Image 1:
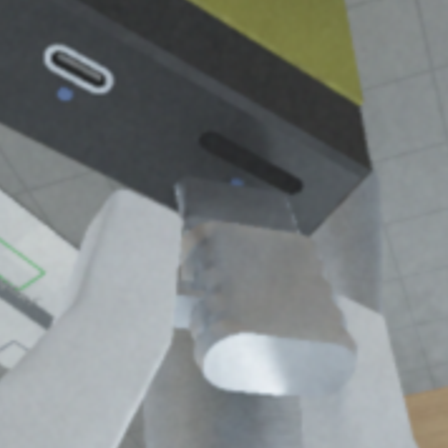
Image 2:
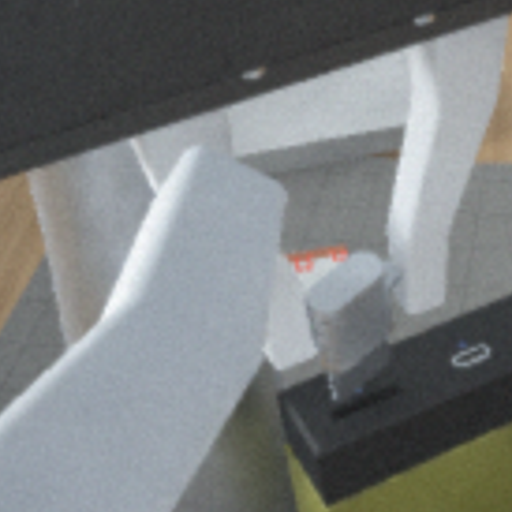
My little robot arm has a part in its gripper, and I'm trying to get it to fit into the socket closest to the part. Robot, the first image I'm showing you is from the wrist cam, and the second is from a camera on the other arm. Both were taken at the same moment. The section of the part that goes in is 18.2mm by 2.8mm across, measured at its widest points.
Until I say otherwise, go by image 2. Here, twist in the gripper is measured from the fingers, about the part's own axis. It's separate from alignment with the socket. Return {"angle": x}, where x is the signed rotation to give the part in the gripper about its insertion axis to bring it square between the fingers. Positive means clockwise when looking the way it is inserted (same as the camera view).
{"angle": 16}

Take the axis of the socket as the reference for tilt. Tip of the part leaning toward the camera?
No

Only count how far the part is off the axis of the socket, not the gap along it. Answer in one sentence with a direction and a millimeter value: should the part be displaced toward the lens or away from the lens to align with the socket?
It should be displaced 4 mm toward the lens.

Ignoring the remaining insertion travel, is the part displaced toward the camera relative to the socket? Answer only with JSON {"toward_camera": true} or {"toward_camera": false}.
{"toward_camera": false}

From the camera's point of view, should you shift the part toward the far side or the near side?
The near side

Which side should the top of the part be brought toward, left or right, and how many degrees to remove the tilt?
Right, 2°

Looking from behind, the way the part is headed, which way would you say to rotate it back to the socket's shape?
Clockwise.

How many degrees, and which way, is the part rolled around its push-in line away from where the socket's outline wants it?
16° counterclockwise.
